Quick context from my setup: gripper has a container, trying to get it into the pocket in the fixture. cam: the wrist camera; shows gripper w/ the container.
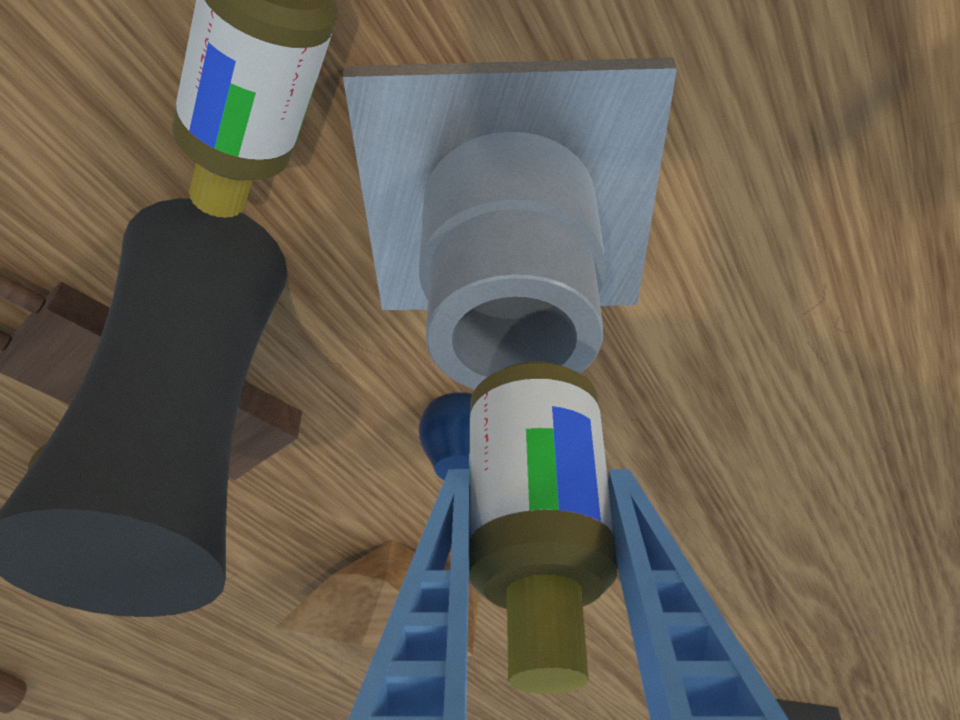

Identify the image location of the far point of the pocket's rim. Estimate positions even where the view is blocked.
(516, 380)

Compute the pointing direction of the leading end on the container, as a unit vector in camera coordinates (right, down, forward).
[0.00, -0.77, 0.63]

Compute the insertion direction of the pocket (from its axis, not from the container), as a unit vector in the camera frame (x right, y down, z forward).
[0.00, -0.75, 0.66]

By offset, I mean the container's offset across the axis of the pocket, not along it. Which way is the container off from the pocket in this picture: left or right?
right

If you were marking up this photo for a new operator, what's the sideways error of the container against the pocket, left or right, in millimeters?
Right, 3 mm

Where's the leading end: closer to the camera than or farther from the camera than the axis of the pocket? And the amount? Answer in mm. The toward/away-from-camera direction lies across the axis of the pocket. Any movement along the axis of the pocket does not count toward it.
0 mm

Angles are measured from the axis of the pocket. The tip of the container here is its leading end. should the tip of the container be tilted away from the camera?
yes

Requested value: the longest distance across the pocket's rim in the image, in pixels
125 px

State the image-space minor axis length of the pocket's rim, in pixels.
84 px

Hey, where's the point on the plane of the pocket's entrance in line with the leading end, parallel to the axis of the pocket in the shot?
(530, 341)
